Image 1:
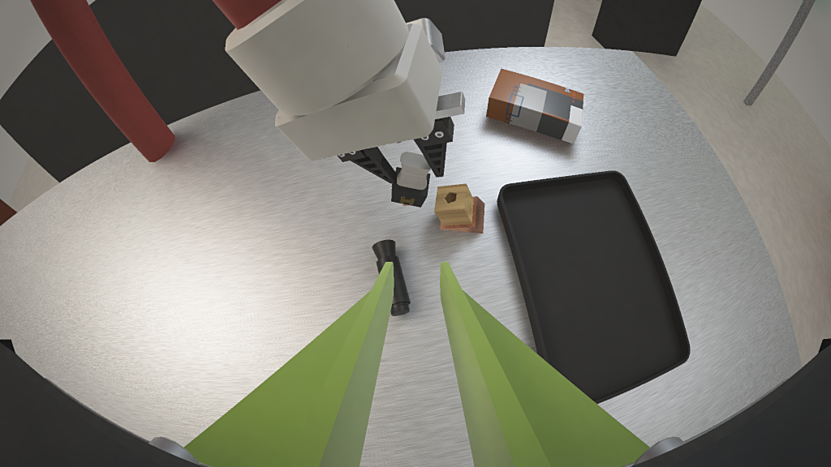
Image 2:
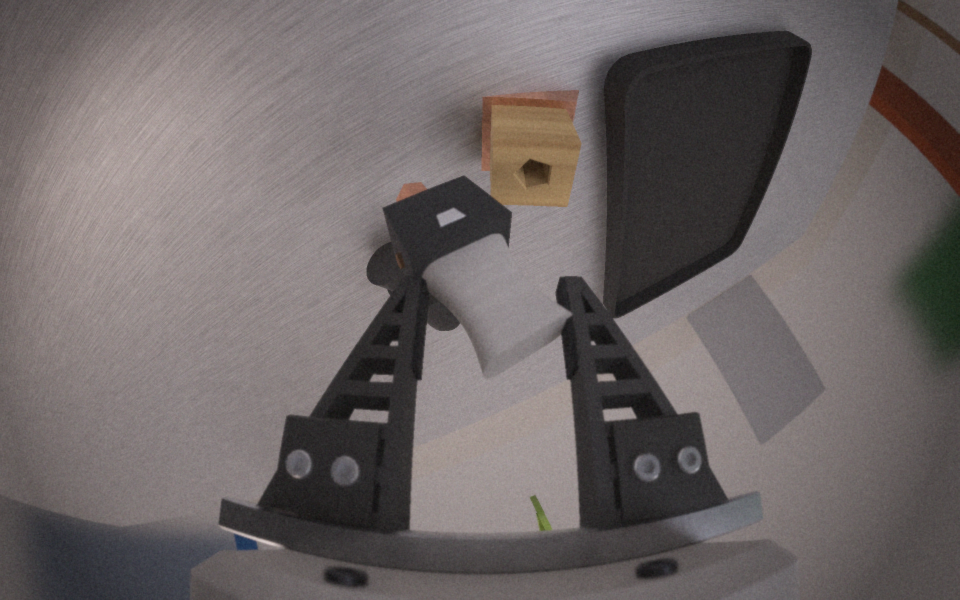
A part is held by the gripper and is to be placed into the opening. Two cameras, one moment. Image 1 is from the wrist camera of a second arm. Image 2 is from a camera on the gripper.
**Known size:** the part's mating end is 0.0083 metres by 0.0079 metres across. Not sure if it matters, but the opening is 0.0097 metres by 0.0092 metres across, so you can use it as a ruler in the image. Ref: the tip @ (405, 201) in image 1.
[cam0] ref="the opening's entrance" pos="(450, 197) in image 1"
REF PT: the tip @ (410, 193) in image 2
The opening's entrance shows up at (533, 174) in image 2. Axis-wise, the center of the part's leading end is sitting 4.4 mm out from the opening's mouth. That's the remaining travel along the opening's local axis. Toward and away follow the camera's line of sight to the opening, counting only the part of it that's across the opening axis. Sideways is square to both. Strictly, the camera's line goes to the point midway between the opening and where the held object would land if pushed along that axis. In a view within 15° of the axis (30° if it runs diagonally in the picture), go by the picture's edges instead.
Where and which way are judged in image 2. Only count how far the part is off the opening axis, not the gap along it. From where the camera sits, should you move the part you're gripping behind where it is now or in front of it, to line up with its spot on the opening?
In front

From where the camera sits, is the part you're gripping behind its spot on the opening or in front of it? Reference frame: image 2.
Behind

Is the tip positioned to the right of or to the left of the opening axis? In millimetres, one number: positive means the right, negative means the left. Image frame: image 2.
-33

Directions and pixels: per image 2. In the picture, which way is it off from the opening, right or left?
left

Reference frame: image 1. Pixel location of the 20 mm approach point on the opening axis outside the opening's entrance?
(441, 181)

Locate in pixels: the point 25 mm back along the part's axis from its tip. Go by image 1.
(410, 184)

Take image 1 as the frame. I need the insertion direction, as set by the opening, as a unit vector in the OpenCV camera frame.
[0.39, 0.48, 0.79]

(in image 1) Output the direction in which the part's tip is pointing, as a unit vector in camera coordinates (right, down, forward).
[-0.16, 0.42, 0.89]

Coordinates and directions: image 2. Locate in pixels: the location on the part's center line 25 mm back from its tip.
(456, 251)

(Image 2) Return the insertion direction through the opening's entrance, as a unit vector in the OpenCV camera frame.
[0.00, -0.82, 0.57]

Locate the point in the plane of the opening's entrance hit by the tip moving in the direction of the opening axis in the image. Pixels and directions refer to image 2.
(412, 183)

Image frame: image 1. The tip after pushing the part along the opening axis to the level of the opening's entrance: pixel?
(408, 204)
